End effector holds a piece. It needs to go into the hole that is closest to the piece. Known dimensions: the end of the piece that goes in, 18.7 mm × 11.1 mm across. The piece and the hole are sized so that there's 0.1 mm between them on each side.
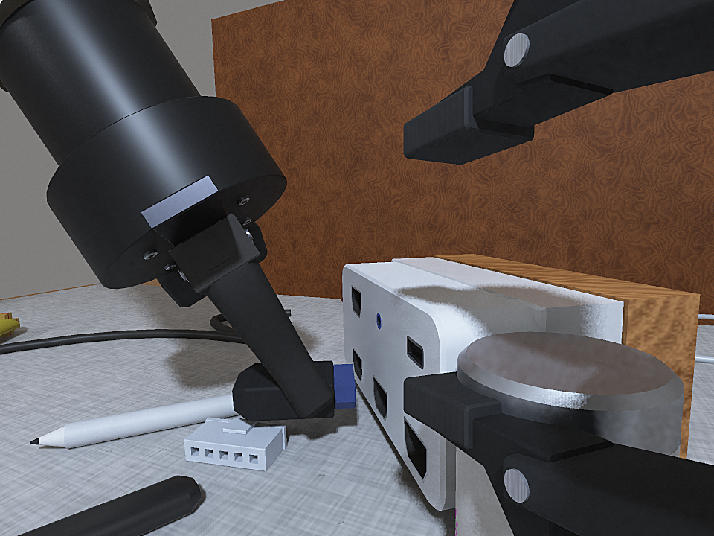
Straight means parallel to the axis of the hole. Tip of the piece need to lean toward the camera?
No
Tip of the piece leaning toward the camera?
Yes
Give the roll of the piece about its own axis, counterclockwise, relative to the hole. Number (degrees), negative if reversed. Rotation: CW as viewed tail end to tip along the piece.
-7
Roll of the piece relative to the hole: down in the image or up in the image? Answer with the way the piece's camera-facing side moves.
down
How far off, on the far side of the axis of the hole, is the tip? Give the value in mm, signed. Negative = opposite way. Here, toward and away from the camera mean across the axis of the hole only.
2
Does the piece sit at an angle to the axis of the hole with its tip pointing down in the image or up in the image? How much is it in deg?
down, 4°
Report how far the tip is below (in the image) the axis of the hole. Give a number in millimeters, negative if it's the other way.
-6
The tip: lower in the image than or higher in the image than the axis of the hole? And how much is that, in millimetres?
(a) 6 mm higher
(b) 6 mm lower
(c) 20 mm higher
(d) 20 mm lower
a
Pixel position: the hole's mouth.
(380, 398)
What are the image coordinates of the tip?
(354, 386)
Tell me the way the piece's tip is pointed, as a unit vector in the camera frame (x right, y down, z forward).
[1.00, -0.02, 0.06]
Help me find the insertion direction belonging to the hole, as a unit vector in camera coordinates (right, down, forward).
[0.97, -0.05, 0.22]
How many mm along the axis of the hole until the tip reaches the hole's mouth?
10 mm
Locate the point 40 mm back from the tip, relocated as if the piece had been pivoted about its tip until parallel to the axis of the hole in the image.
(252, 398)
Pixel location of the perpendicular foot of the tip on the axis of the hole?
(356, 401)
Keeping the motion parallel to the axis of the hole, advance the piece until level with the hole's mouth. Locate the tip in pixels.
(376, 384)
